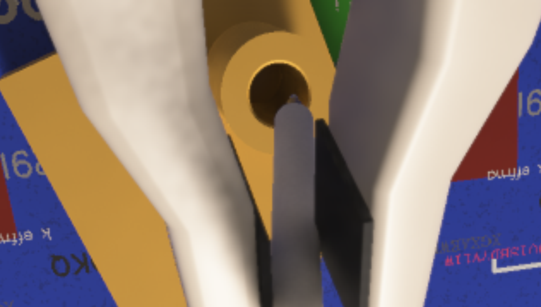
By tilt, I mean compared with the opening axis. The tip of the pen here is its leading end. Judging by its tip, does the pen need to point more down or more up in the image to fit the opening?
down

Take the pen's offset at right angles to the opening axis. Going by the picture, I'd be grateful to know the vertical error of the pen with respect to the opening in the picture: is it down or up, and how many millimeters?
Up, 2.9 mm

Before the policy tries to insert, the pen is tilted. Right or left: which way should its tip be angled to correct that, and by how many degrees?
Left, 9 degrees

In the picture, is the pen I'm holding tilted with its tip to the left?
No

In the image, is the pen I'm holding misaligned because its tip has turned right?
Yes

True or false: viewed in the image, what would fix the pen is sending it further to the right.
True

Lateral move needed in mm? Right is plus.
0.9 mm
